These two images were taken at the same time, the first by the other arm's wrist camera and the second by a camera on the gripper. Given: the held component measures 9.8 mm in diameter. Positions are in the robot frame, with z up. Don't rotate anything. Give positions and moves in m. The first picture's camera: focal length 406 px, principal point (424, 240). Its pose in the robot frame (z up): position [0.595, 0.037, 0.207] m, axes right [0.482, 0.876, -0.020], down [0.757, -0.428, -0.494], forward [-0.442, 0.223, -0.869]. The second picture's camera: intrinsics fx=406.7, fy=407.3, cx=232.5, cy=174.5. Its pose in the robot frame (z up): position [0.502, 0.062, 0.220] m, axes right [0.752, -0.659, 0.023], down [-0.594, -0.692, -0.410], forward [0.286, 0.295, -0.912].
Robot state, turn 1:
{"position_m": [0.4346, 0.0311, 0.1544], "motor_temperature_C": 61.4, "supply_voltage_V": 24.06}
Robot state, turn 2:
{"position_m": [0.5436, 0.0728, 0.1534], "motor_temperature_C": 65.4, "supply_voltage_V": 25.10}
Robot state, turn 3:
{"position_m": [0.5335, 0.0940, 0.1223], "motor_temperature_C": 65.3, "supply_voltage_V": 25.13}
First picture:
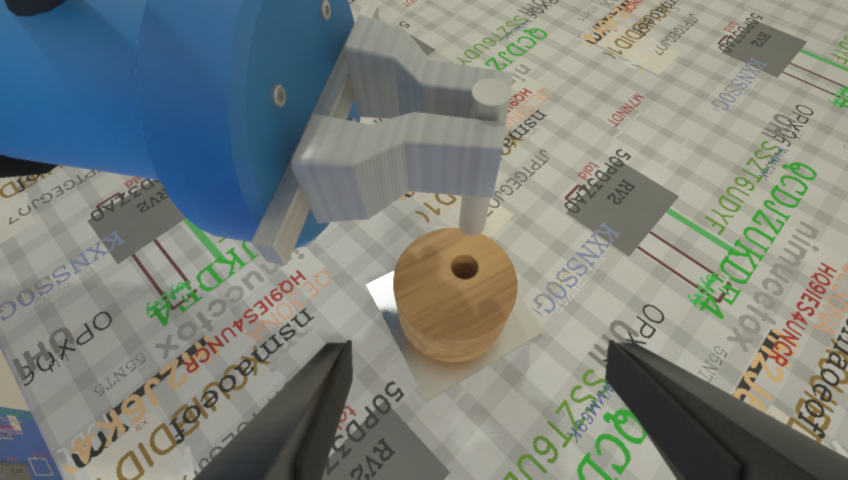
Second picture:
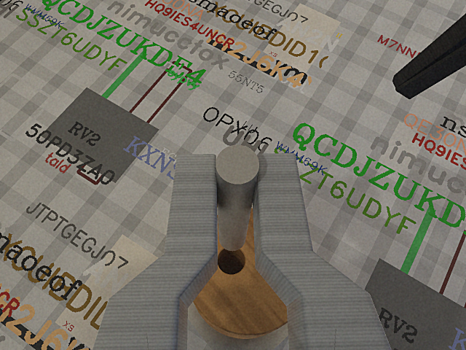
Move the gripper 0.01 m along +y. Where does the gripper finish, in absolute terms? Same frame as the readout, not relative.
[0.5335, 0.1040, 0.1223]
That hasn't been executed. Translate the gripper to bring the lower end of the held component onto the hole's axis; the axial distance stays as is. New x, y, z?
[0.5335, 0.0936, 0.1223]
